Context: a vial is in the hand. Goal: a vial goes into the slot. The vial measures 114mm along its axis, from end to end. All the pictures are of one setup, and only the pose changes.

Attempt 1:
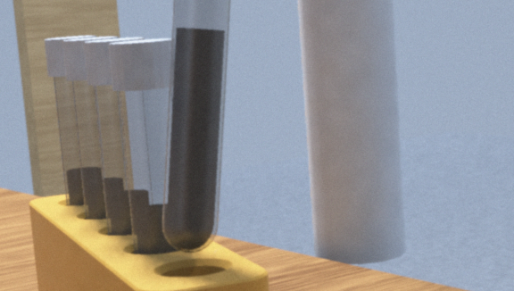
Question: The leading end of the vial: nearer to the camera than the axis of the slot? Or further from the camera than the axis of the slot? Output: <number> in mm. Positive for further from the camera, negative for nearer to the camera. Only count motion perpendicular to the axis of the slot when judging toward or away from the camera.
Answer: 3.2

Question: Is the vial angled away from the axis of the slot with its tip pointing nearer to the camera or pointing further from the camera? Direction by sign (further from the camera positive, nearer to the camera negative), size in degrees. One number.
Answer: -2
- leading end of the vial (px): (188,251)
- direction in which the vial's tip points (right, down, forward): [-0.06, 0.99, 0.12]

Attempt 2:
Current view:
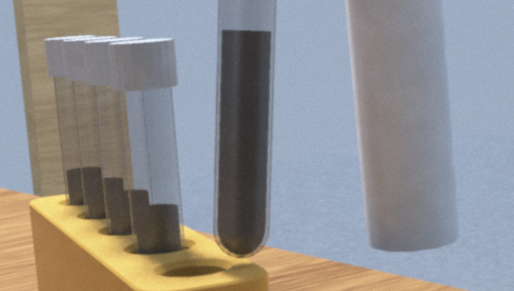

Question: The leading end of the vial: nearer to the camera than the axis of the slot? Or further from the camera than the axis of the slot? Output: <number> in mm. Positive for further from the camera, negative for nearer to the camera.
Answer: -3.7

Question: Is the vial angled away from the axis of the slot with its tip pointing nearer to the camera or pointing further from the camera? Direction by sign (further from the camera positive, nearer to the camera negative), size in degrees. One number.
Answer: -1
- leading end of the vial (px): (240,257)
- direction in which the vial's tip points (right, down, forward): [-0.03, 0.99, 0.14]

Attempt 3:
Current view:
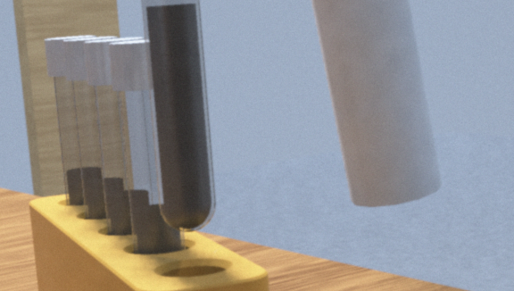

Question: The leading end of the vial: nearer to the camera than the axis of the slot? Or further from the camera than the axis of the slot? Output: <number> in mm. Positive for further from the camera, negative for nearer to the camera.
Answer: 0.0

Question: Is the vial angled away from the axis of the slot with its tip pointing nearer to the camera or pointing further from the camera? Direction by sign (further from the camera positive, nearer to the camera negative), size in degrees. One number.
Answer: 0
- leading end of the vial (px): (190,231)
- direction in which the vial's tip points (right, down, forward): [0.07, 0.98, 0.17]

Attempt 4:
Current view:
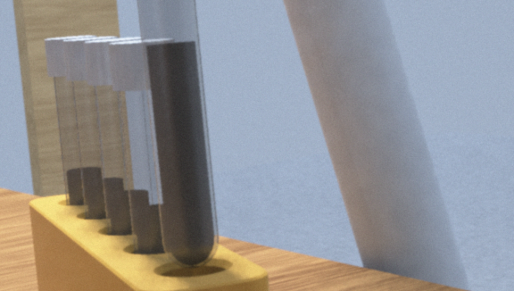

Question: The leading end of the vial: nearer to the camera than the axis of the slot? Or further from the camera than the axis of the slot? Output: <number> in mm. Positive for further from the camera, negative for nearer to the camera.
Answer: -0.4

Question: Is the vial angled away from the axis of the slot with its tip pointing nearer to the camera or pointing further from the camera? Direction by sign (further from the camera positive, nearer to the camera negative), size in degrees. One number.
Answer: -1
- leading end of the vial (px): (193,267)
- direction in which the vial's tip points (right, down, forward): [0.09, 0.98, 0.16]

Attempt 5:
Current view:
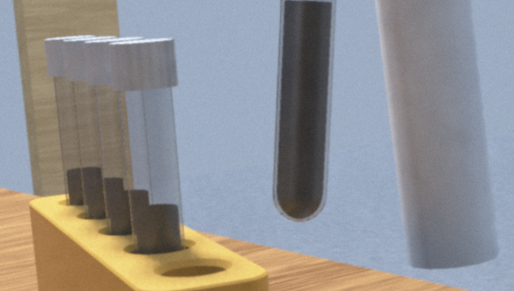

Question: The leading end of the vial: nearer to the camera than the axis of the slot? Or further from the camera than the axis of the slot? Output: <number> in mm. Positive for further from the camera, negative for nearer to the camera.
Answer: 9.0

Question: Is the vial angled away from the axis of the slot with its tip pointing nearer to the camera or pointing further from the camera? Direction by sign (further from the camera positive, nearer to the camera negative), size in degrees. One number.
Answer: -2
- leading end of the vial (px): (298,221)
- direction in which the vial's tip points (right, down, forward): [-0.04, 0.99, 0.13]

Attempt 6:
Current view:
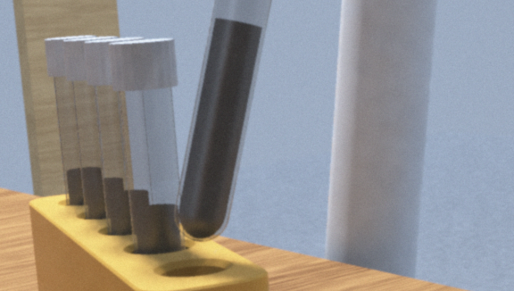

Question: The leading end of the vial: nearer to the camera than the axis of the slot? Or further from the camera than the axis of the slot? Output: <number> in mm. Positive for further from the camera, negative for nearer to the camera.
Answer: 4.9

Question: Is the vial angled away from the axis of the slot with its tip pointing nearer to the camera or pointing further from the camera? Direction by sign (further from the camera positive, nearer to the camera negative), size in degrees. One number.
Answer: -4
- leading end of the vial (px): (196,240)
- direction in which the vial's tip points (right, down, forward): [-0.19, 0.98, 0.08]

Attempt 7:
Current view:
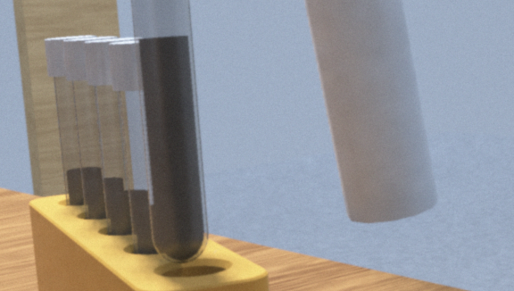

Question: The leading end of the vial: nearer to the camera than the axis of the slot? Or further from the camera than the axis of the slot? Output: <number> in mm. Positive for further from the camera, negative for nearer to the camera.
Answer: -0.7

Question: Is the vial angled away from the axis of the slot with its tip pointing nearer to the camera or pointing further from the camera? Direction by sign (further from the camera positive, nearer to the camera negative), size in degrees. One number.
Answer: 0
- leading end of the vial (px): (182,262)
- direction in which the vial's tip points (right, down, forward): [0.07, 0.98, 0.17]

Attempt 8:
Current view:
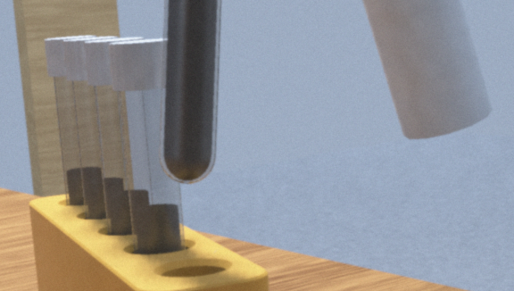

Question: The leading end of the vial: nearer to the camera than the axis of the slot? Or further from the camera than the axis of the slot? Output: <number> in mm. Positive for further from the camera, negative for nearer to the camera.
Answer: 0.1

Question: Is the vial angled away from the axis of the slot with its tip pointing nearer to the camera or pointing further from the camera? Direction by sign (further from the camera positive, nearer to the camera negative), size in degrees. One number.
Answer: -5
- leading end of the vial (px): (186,183)
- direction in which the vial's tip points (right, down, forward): [-0.04, 1.00, 0.08]
